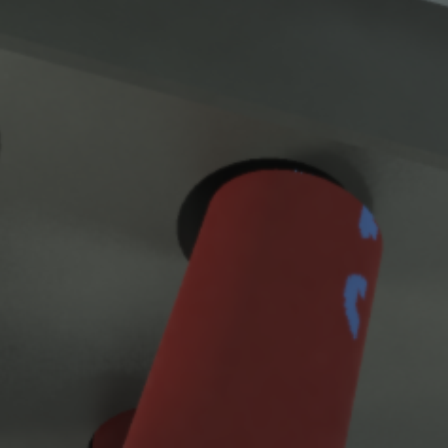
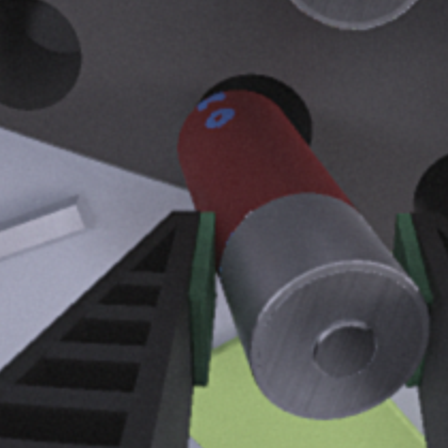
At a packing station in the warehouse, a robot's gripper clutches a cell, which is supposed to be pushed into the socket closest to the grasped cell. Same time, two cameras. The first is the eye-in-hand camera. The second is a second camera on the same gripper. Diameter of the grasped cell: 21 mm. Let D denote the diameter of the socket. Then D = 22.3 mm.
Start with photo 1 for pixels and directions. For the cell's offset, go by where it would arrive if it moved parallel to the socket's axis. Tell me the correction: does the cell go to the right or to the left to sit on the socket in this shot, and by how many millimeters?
To the left, 3.0 millimeters

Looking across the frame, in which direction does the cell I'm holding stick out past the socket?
To the right.

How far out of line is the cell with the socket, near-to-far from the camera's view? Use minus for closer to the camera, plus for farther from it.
-1.9 mm

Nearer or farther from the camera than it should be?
nearer

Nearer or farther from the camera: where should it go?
farther

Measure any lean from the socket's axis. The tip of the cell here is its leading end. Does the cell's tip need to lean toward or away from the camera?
It needs to lean away from the camera.

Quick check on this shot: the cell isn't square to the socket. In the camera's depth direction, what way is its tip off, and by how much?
Toward the camera, 6.0°

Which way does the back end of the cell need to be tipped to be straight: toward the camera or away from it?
The back end needs to be tipped toward the camera.

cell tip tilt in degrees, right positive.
12.2

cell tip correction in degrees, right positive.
-12.2
